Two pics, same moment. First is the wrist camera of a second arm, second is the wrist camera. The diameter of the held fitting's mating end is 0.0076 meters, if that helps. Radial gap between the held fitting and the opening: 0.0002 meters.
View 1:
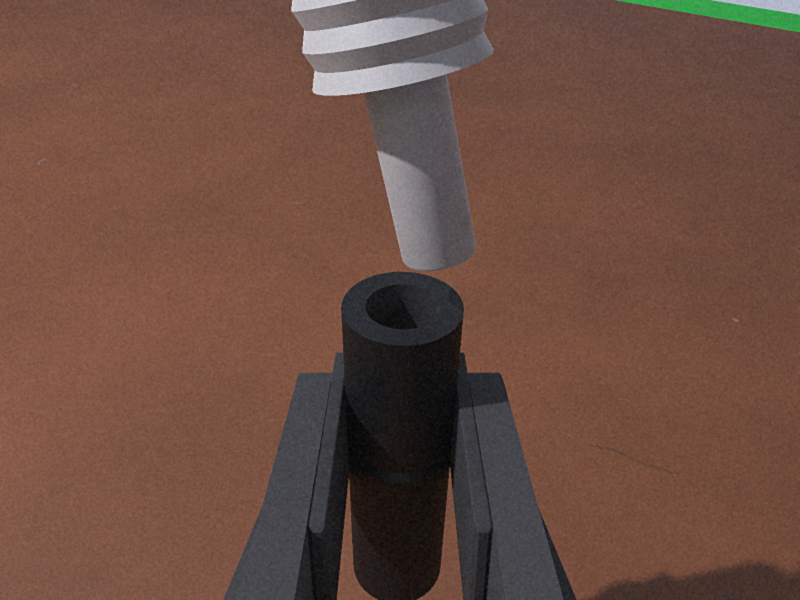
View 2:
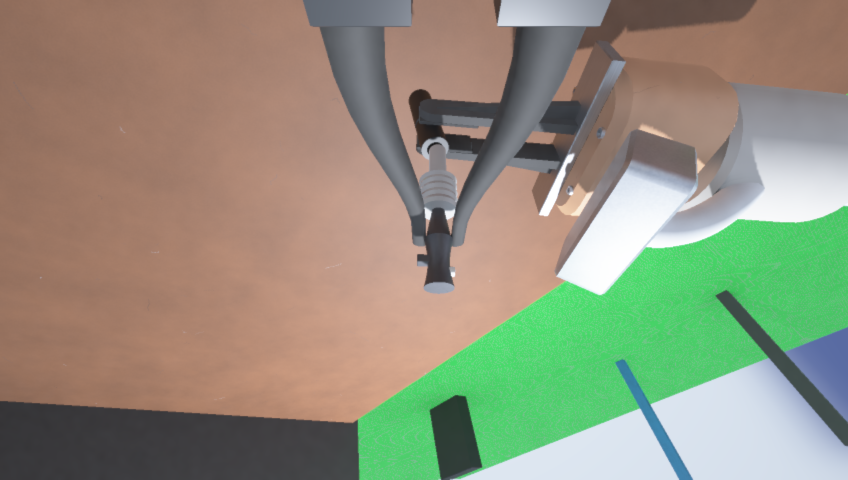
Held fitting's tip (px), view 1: (439, 254)
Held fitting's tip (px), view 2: (437, 150)
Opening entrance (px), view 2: (435, 149)
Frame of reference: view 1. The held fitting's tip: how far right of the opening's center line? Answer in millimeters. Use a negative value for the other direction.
3.6
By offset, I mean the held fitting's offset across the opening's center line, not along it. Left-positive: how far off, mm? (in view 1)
-3.6 mm
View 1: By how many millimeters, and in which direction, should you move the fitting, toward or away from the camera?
0.6 mm toward the camera
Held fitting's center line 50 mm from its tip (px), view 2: (438, 247)
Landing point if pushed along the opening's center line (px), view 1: (436, 303)
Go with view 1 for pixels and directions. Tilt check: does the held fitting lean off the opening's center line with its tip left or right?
Right
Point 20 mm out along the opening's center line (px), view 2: (443, 175)
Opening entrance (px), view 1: (402, 305)
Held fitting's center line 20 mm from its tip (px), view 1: (397, 49)
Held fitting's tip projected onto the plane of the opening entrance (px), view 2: (435, 142)
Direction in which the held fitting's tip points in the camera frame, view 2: [0.01, -0.87, 0.49]
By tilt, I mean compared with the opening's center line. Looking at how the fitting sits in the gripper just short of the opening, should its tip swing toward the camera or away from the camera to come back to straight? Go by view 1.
Its tip should swing 8° away from the camera.
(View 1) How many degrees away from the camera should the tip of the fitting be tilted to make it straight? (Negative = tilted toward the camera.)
8°
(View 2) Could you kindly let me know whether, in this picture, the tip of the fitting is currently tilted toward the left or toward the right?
The tip is tilted toward the right.
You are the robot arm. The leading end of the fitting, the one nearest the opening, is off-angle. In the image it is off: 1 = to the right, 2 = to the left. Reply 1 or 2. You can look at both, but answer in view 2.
1
